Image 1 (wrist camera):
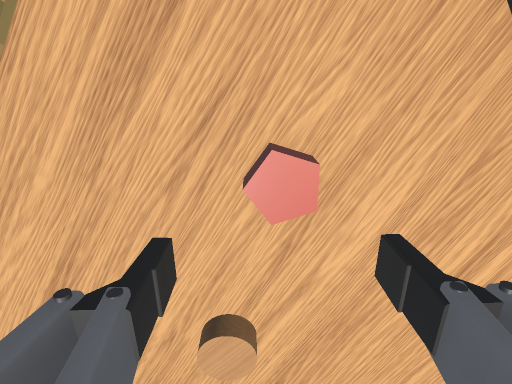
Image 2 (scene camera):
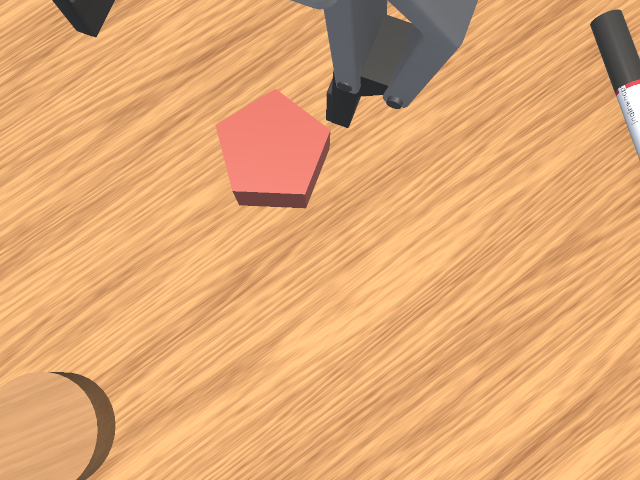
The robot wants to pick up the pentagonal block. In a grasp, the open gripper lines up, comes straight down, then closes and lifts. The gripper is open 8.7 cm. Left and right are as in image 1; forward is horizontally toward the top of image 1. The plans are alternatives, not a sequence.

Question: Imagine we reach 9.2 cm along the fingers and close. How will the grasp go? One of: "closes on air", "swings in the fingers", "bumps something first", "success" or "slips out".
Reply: success

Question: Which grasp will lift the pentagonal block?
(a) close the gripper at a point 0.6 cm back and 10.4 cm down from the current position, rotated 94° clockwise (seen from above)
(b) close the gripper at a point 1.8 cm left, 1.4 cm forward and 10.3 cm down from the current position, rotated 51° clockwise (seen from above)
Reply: (a)

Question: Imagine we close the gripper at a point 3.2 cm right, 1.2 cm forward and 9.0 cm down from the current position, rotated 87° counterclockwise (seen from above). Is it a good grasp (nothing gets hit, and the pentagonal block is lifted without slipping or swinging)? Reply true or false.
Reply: true

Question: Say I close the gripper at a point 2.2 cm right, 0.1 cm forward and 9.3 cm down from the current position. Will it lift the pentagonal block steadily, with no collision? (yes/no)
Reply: yes

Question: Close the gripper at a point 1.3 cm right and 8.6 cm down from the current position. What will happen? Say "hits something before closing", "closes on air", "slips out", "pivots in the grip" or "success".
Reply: success

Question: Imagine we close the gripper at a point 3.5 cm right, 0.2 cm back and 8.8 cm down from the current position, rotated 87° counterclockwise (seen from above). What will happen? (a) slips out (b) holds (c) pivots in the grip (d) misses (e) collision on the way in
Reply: b
